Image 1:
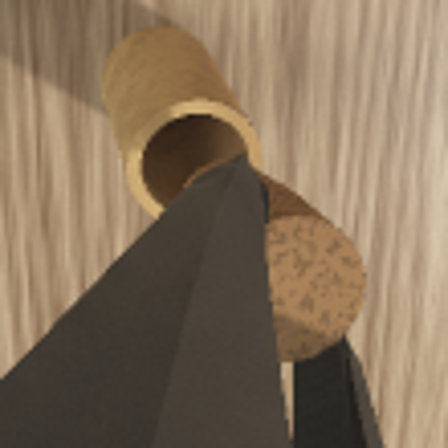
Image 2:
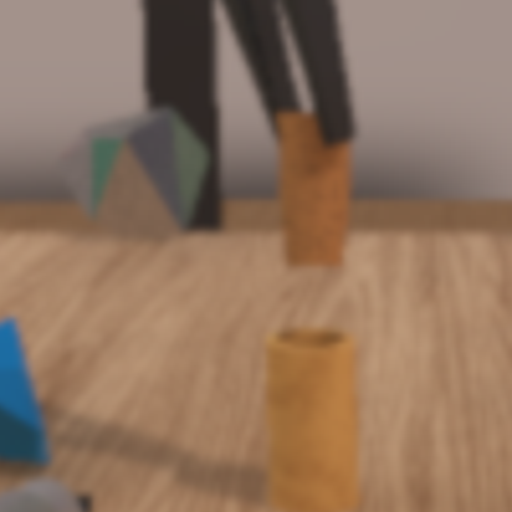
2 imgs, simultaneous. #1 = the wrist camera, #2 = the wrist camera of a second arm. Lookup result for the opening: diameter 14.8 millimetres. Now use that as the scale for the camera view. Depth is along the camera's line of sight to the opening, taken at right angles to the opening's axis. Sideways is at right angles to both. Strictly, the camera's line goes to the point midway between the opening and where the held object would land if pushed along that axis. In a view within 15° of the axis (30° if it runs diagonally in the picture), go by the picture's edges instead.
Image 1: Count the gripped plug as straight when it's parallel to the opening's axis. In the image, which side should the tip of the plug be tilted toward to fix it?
Right
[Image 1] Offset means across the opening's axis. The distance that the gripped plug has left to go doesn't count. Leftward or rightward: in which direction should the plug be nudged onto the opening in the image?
Leftward
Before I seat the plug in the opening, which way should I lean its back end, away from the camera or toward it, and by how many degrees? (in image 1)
Away from the camera, by 8 degrees.
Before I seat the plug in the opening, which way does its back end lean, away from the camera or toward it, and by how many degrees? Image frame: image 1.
Toward the camera, by 8 degrees.
